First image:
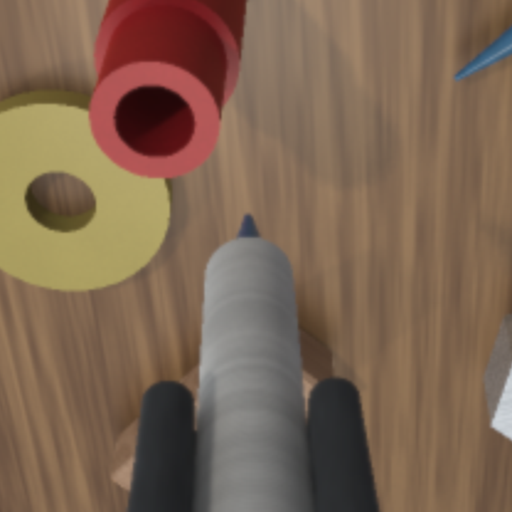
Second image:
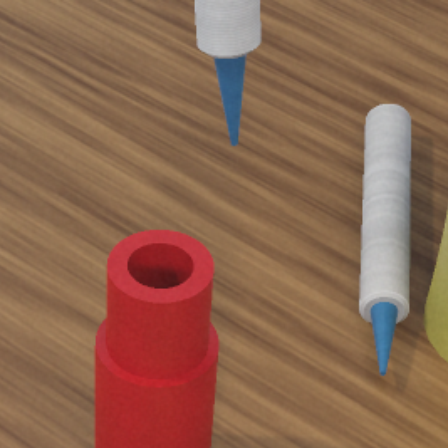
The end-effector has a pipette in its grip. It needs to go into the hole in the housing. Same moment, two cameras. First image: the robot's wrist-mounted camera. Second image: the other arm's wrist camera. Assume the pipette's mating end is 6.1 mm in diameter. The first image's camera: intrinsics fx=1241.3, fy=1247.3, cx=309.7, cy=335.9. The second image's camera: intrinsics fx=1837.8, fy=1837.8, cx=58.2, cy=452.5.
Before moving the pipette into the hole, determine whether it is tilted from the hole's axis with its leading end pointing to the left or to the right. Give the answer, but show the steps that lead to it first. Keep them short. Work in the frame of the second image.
Leading end at (234, 144)
20 mm back along its center line: (229, 40)
If it were straight, that would be at (241, 50)
The difference has a component of 13.2 px to the left
At about 5.94 px/mm, that's 13.2 / 5.94 = 2.2 mm
Its back end leans asin(2.2 / 20) = 6° that way, so its leading end points to the right
=> right

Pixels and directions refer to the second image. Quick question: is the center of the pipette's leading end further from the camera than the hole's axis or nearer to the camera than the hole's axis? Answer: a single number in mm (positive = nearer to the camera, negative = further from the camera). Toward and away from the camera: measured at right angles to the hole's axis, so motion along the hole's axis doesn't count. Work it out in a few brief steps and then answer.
The second image: leading end at (234, 144), hole at (160, 265)
The first image: leading end at (248, 217), hole at (154, 122)
Let g be the gap along the axis, d the offset away from the second image's camera, and s the offset to the right in the second image
s ≈ 11.8 mm
In the second image it looks 21.8 mm out along the axis: 0.73 g + 0.68 d - 0.02 s = 21.8
In the first image it looks 9.7 mm out along the axis: 0.49 g - 0.71 d + 0.5 s = 9.7
Solving: g = 21.4 mm, d = 9.4 mm
=> -9.4

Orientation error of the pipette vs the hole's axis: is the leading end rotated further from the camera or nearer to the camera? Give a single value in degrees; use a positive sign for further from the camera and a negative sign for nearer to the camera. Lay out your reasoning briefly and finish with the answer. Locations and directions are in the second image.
Leading end at (234, 144)
20 mm back along its center line: (229, 40)
If it were straight, that would be at (241, 50)
The difference has a component of 11.7 px further from the camera
At about 3.57 px/mm, that's 11.7 / 3.57 = 3.3 mm
Its back end leans asin(3.3 / 20) = 9° that way, so its leading end points nearer to the camera
=> -9

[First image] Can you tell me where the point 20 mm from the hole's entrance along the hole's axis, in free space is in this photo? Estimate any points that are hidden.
(139, 193)

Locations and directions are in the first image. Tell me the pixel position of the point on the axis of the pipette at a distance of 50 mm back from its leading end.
(251, 401)

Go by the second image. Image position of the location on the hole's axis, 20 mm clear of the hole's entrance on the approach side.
(164, 181)

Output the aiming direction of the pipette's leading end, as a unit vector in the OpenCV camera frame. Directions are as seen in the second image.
[0.11, 0.78, 0.62]

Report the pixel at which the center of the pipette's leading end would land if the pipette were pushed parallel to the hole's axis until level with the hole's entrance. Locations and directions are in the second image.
(227, 234)

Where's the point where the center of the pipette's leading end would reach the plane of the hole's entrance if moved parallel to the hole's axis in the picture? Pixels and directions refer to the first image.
(254, 140)

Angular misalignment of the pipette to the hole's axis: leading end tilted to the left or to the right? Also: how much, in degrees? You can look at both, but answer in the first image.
left, 1°

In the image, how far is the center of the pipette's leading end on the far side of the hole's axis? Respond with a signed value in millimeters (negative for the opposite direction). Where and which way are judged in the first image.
0.4

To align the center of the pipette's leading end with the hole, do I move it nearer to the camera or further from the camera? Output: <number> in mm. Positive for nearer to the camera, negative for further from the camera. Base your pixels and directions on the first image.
0.4
